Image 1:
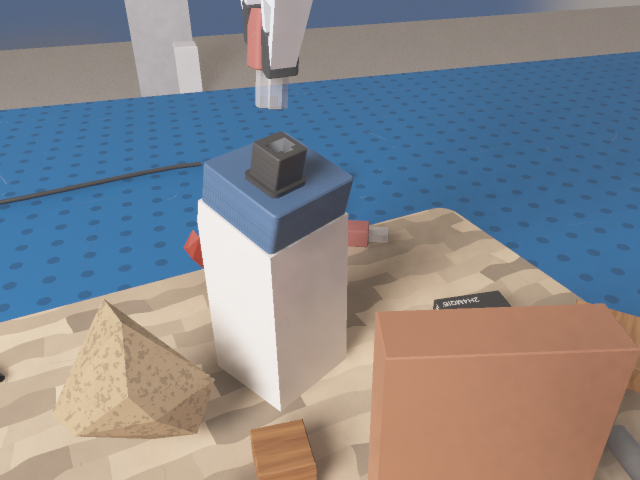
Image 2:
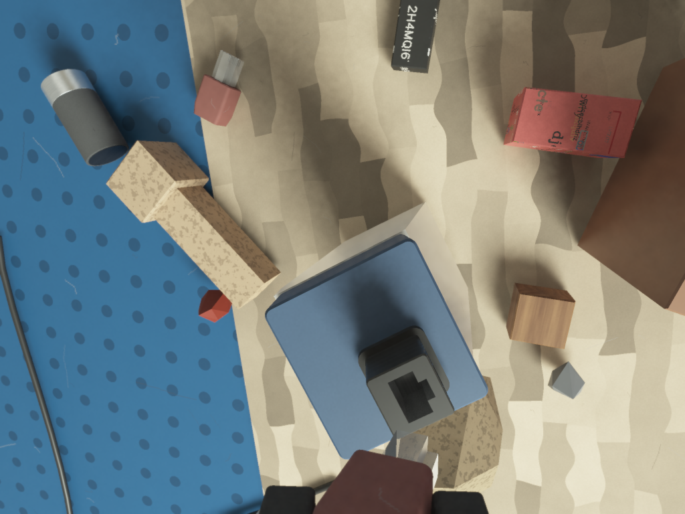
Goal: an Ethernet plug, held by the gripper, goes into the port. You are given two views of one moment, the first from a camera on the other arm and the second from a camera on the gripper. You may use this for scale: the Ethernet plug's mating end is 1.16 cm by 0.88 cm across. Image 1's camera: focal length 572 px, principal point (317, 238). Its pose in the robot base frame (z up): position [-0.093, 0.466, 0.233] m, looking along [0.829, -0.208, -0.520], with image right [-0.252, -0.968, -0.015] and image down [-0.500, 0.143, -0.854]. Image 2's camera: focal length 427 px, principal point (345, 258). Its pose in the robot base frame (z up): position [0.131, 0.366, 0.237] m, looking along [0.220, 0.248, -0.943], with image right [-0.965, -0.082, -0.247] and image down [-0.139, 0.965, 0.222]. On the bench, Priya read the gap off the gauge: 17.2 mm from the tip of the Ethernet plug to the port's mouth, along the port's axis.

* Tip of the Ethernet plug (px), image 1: (271, 107)
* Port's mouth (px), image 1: (280, 145)
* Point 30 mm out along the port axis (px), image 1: (289, 80)
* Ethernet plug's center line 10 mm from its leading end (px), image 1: (272, 82)
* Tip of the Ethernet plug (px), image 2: (411, 458)
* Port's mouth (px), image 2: (410, 397)
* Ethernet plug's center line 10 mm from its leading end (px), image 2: (399, 485)
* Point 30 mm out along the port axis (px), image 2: (430, 470)
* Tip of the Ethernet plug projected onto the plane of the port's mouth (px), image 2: (403, 418)
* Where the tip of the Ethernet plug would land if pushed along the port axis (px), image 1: (266, 143)

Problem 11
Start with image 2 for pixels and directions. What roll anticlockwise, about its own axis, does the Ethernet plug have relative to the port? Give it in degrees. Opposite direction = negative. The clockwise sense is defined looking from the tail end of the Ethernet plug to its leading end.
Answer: -27

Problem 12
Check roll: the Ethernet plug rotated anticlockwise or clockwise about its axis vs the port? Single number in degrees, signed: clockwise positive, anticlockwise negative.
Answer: 27

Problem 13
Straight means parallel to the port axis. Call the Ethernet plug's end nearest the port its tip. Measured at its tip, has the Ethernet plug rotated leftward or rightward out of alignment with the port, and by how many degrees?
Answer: Rightward, 20°

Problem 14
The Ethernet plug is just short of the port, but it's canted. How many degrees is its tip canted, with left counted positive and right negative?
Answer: -20°

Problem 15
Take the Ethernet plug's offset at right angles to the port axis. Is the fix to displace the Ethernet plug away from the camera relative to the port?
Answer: No

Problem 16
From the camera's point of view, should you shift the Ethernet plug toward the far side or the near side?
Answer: The near side

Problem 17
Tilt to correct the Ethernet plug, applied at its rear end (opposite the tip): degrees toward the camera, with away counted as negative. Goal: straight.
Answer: -7°

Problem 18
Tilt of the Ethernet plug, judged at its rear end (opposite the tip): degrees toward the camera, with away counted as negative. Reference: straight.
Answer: 7°

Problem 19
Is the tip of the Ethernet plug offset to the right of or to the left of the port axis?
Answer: Left

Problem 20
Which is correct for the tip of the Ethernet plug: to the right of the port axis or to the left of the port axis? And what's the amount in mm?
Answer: 3.0 mm left
